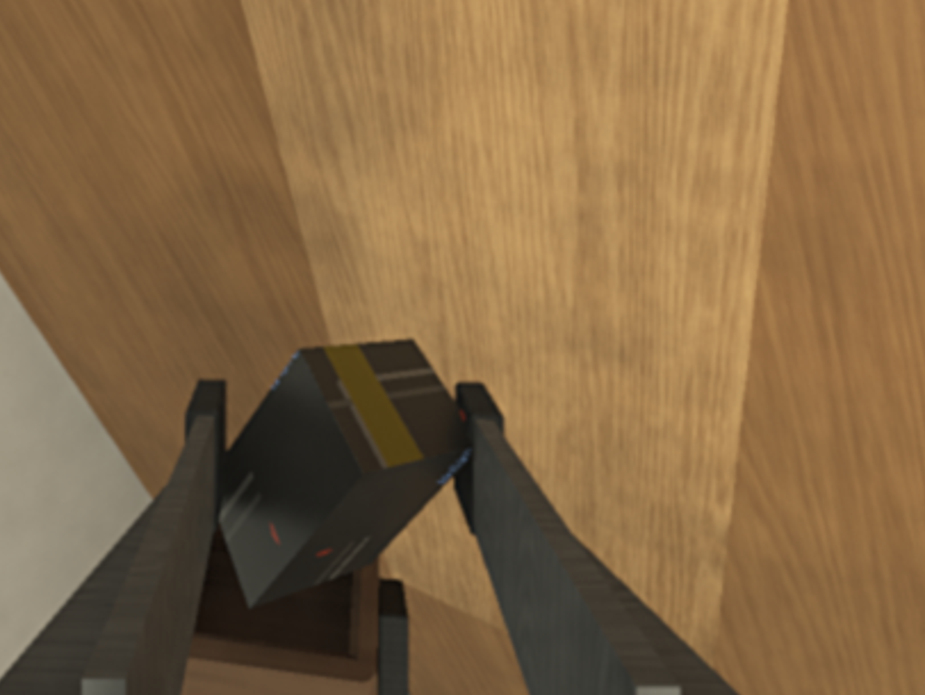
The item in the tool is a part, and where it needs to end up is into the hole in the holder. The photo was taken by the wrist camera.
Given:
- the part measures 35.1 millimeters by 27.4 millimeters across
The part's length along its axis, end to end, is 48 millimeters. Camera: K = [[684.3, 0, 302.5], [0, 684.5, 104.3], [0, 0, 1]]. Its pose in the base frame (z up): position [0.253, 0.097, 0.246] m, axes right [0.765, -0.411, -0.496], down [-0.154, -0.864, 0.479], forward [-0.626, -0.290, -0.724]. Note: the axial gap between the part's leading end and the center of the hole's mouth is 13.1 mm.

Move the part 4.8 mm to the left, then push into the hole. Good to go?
No. Tilt the part's back end 27° to the left and 5° further from the camera, pivoting on its leading end. Roll it 37° clockwise, as seen from its back end. Then make that move, and slide it straight in.
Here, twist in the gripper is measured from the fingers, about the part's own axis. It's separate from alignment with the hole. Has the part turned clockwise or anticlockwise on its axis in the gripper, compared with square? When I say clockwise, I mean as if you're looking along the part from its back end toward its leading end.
Anticlockwise
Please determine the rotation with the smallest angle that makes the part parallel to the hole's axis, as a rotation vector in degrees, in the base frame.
[12, -1, 25]
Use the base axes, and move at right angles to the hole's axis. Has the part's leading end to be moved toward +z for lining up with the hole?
Yes
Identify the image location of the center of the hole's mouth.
x=269, y=560
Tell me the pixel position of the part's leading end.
x=288, y=523
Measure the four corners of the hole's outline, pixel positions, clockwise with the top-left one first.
x=204, y=490, x=356, y=507, x=349, y=647, x=167, y=622
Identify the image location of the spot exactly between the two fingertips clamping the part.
x=340, y=434
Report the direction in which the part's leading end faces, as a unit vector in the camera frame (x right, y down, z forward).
[-0.46, 0.80, 0.39]
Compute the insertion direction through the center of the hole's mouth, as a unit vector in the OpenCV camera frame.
[0.00, 0.92, 0.39]
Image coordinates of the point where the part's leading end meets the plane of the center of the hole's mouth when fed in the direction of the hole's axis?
x=288, y=560
